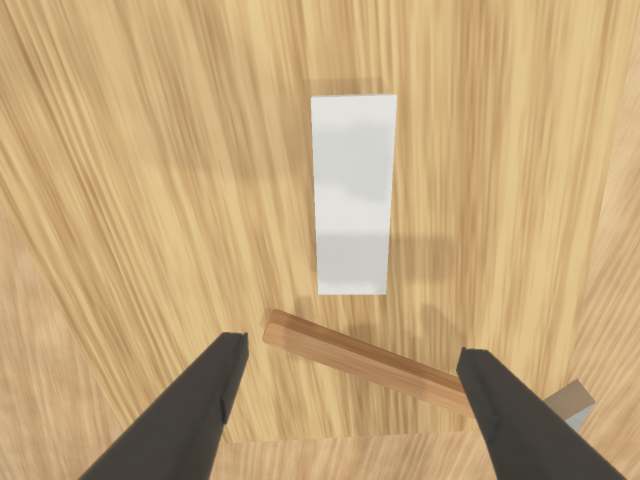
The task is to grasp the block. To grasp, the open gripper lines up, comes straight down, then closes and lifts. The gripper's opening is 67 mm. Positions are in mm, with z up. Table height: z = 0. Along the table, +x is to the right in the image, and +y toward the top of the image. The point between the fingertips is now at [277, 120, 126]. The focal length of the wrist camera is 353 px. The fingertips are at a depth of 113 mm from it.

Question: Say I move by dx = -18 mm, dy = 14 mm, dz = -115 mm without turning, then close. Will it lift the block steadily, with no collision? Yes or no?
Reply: No

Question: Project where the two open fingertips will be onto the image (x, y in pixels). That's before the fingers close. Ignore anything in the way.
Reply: [261, 195] and [372, 202]

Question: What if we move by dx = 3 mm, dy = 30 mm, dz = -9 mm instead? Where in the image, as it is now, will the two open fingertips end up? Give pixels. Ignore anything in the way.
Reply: [255, 246] and [473, 260]

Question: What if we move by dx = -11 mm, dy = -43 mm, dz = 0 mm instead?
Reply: [229, 434] and [409, 447]

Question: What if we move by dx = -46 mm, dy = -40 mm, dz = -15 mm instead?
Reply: [153, 391] and [315, 403]

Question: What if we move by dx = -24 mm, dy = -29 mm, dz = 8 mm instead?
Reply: [179, 427] and [378, 441]
